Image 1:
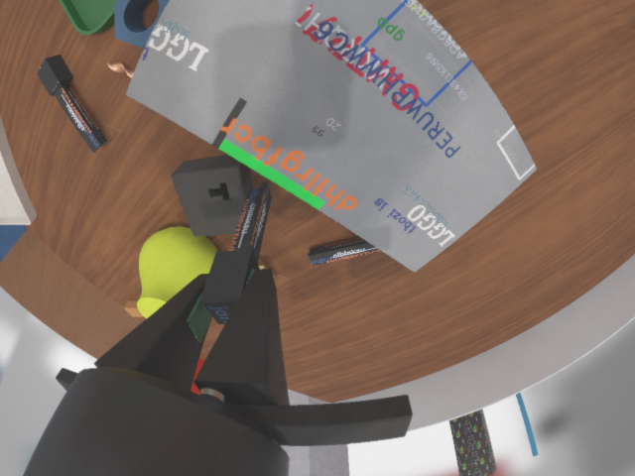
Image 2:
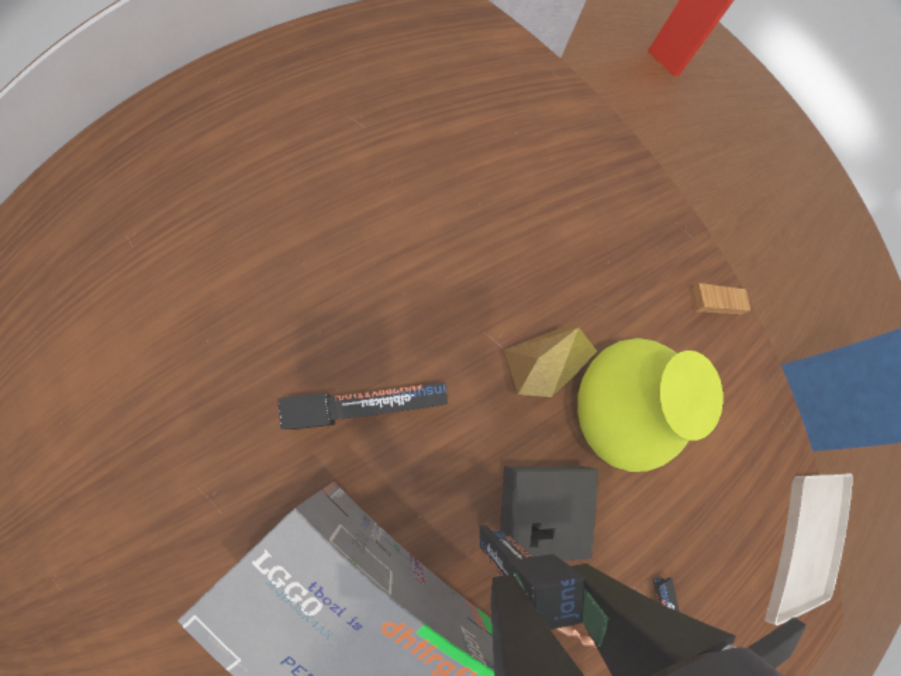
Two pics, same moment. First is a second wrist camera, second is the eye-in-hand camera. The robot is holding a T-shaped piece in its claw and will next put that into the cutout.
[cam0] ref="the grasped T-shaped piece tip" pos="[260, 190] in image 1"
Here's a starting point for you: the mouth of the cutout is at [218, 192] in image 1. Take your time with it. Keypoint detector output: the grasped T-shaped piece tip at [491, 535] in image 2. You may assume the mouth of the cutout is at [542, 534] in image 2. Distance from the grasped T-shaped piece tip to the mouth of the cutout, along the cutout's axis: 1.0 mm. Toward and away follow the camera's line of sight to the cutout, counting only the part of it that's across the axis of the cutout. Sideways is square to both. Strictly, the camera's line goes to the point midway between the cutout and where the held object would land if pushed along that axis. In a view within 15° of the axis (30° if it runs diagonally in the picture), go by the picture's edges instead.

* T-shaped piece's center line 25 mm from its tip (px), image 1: [253, 214]
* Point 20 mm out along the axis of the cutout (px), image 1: [209, 210]
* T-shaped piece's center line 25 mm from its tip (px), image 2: [503, 549]
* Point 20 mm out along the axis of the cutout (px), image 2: [557, 544]
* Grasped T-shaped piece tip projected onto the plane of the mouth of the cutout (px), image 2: [490, 534]
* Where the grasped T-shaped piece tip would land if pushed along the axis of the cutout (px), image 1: [260, 190]

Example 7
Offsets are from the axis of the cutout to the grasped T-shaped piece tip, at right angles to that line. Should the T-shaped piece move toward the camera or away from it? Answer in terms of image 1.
away

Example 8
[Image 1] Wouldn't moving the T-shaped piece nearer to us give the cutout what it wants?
No

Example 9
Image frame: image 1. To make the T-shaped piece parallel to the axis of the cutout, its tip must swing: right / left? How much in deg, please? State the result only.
0°
